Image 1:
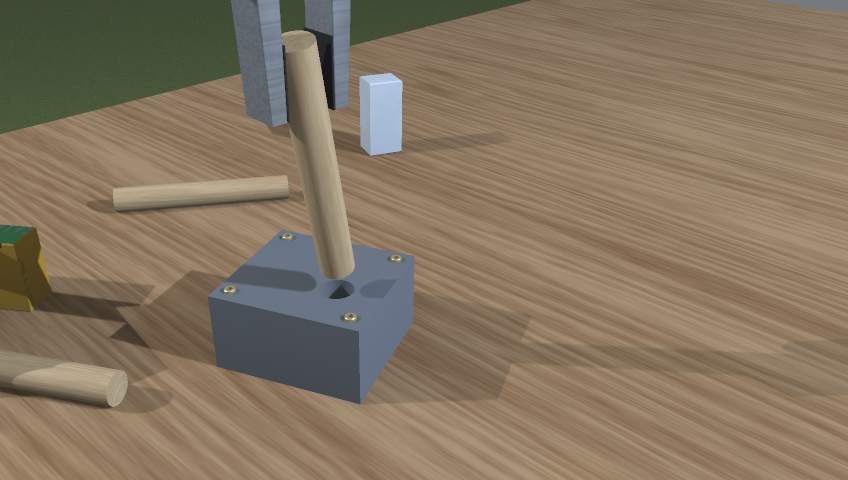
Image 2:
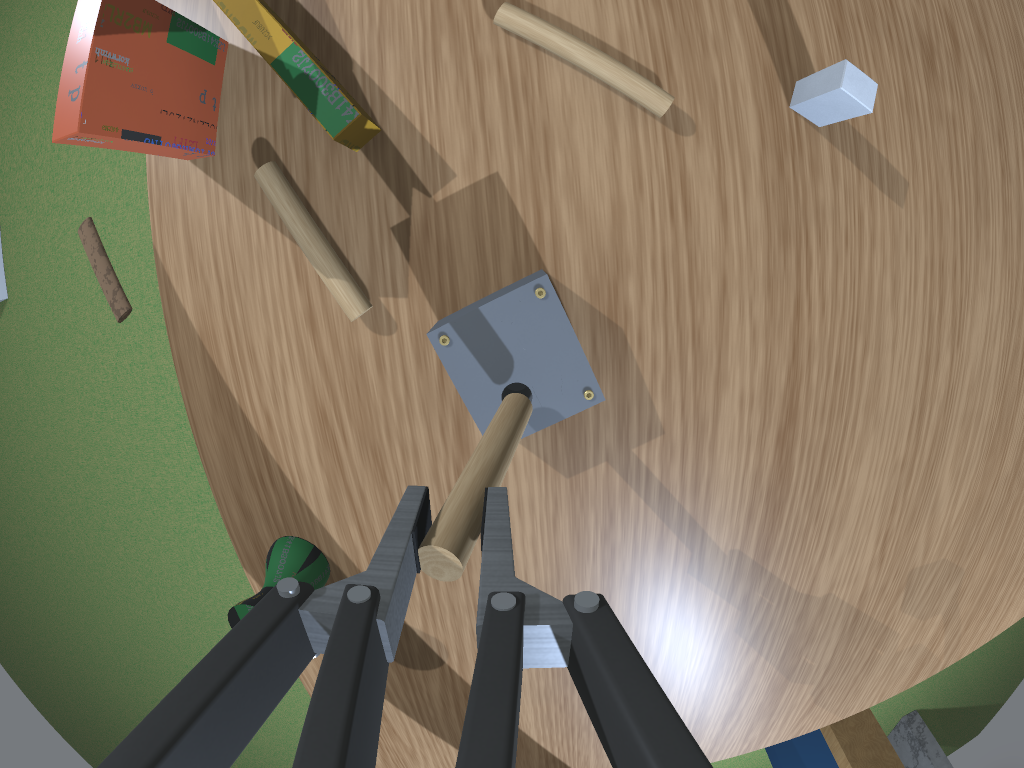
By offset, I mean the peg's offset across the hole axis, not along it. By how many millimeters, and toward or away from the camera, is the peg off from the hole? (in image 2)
0.7 mm away from the camera.

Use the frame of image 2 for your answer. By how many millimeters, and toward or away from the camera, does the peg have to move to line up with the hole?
0.7 mm toward the camera.

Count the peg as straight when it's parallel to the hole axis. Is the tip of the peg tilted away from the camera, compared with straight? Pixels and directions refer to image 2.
No

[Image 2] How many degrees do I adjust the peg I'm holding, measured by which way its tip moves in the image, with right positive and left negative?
-13°

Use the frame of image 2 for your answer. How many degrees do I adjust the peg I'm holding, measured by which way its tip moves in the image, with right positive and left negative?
-13°

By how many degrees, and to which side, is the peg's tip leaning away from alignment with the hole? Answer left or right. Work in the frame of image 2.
13 degrees, right
